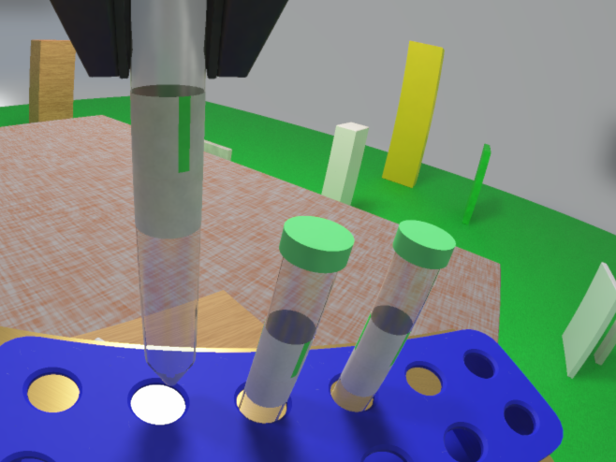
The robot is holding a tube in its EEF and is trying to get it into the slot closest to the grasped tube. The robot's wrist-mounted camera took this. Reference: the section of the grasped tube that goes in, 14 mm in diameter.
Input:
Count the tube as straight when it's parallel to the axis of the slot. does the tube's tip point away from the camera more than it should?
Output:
yes

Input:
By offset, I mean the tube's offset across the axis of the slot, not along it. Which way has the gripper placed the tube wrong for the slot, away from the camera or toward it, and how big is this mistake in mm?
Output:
Away from the camera, 2.6 mm.

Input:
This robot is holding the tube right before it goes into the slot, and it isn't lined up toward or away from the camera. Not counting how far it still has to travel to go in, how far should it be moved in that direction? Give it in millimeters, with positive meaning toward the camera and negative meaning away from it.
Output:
+2.6 mm

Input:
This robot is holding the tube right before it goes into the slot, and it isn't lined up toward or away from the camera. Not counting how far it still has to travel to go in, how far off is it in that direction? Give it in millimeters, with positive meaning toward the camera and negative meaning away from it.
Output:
-2.6 mm

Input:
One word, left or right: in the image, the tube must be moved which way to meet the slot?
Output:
left

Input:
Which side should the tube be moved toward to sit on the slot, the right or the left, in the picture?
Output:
left

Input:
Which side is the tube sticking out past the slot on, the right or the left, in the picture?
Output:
right

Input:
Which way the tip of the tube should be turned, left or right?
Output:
It should be turned to the left.

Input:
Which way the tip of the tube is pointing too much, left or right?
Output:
It points too much to the right.
